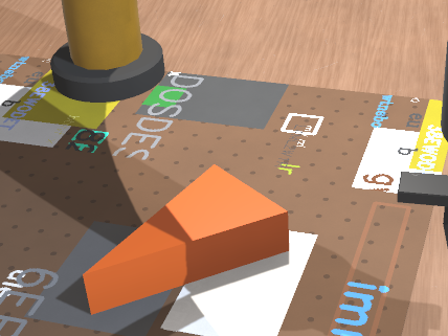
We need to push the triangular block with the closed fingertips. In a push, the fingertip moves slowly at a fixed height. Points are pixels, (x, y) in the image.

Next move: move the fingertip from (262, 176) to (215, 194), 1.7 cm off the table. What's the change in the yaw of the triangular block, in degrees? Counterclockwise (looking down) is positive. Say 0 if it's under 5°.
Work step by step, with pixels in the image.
In the image, it goes mostly left.
The center of mass is at (200, 233).
The push's line passes above the center of mass.
Pushing left, above the center of mass, turns it counterclockwise.
Answer: 19
